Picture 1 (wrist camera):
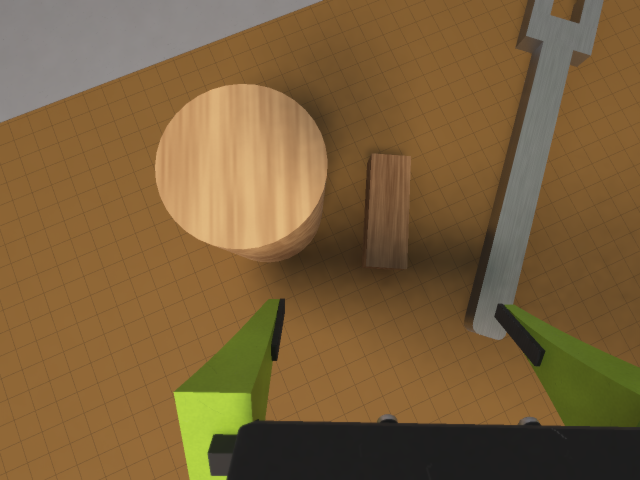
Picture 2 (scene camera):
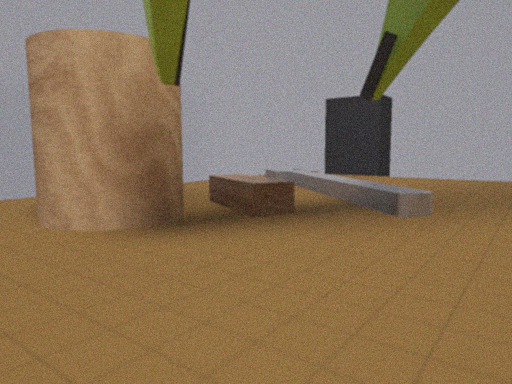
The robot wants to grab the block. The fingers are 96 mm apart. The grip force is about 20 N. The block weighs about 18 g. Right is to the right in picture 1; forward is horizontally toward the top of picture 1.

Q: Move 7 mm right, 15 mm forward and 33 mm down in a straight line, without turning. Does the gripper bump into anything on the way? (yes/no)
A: no
